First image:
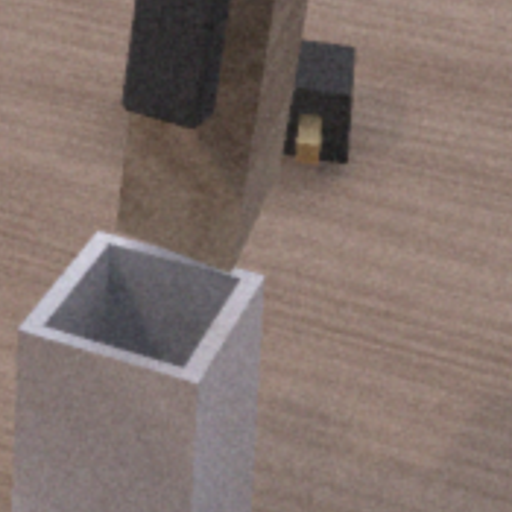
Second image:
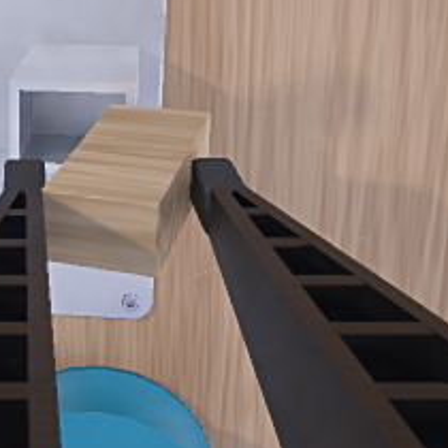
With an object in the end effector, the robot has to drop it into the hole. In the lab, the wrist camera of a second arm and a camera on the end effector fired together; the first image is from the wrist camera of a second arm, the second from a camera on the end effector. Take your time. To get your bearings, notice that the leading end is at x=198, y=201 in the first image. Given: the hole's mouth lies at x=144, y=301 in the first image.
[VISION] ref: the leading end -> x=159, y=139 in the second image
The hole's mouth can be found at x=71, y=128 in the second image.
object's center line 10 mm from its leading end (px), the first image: x=208, y=132
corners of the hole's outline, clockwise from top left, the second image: x=19, y=90, x=125, y=93, x=123, y=166, x=19, y=162
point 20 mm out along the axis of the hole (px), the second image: x=62, y=155
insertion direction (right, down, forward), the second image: [0.14, -0.28, 0.95]
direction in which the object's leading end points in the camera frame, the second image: [0.37, -0.39, 0.84]
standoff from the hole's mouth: 0.43 cm
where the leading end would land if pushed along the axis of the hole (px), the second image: x=159, y=133
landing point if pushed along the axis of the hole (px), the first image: x=196, y=235
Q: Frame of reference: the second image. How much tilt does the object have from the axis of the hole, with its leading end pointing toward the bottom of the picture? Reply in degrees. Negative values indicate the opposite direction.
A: -8
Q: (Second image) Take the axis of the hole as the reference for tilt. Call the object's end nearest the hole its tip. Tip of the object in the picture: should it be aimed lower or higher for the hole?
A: lower
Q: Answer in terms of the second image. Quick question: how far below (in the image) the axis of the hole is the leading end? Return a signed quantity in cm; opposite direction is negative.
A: 0.05
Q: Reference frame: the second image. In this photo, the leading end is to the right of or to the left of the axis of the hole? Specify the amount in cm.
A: 1.74 cm right
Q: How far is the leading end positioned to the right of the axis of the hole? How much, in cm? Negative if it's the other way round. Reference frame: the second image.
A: 1.74
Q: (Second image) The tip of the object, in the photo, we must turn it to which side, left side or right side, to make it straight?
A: left
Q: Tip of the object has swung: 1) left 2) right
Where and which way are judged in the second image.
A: 2
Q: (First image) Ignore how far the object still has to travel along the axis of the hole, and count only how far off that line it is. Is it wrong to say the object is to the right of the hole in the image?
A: No
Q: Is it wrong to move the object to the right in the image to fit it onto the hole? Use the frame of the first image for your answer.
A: Yes
